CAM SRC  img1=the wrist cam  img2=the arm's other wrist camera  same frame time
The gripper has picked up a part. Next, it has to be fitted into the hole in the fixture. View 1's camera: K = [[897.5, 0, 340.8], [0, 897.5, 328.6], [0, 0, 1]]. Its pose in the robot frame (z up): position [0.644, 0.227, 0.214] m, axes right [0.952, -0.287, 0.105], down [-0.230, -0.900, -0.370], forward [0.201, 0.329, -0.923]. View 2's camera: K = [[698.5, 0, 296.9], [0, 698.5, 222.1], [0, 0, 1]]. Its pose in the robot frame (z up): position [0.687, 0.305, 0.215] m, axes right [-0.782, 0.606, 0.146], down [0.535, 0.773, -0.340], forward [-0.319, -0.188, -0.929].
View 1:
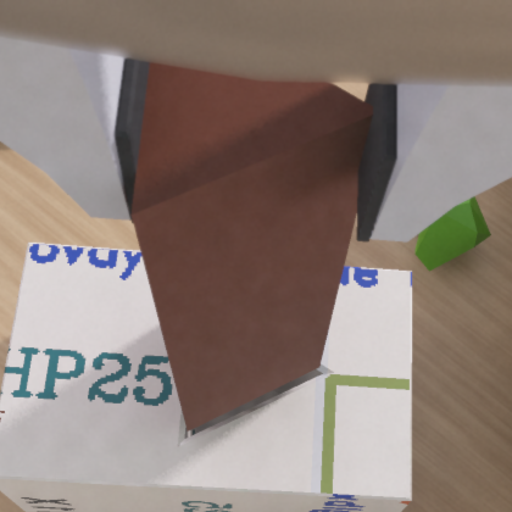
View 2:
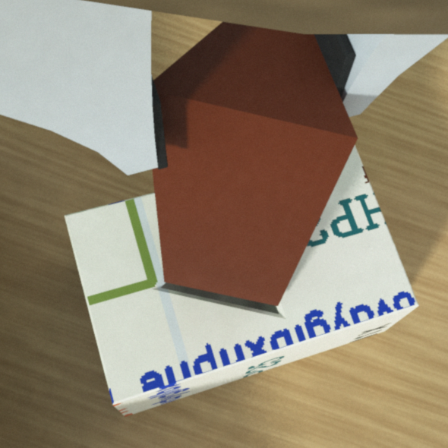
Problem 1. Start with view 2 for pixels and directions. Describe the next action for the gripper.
It's lined up and straight, so push it straight in.
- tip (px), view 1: (236, 362)
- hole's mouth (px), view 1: (236, 366)
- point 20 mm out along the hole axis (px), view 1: (235, 320)
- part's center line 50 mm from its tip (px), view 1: (230, 221)
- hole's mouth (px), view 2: (228, 267)
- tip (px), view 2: (228, 263)
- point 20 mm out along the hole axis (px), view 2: (234, 236)
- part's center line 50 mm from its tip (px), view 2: (247, 154)
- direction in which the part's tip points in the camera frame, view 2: [-0.15, 0.36, 0.92]
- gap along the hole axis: 2.3 mm
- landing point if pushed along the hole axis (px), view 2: (227, 266)
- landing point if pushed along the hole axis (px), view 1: (236, 367)
